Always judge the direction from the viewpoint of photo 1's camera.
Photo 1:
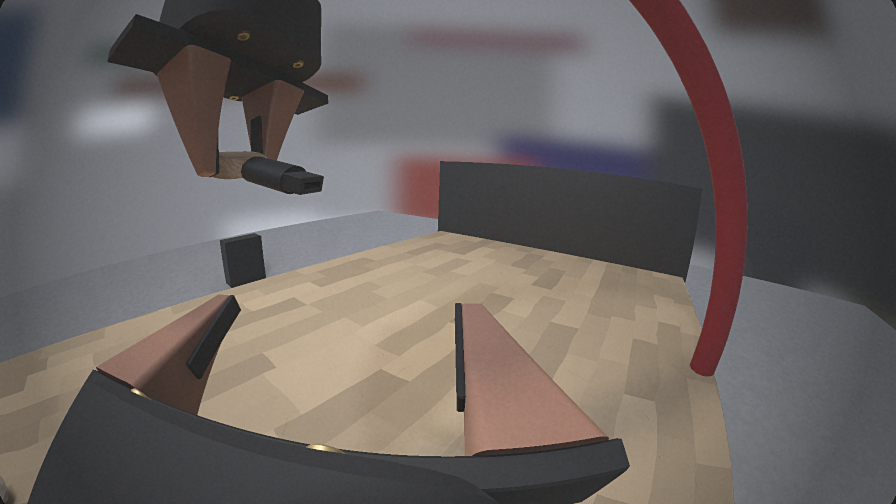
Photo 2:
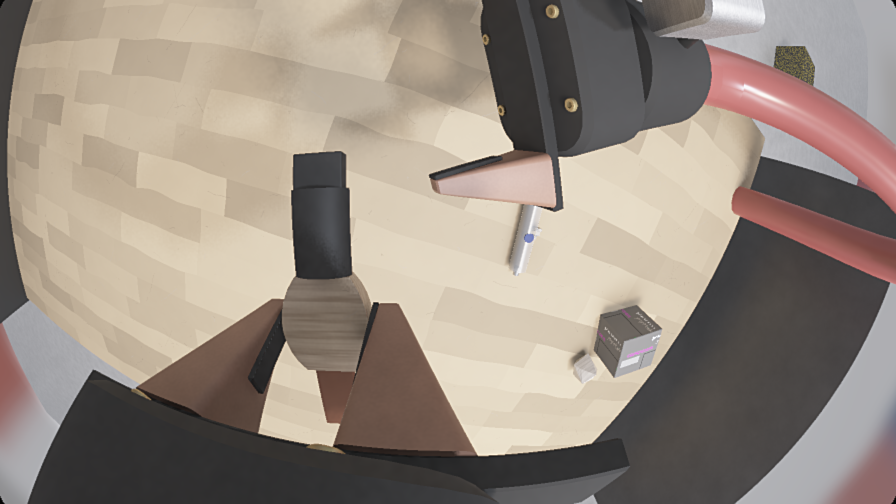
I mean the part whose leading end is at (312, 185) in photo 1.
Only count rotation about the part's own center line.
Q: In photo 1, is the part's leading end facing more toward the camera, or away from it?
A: Toward
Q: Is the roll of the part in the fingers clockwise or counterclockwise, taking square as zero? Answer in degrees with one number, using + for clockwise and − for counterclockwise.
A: -6
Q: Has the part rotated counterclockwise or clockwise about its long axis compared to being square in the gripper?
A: Counterclockwise
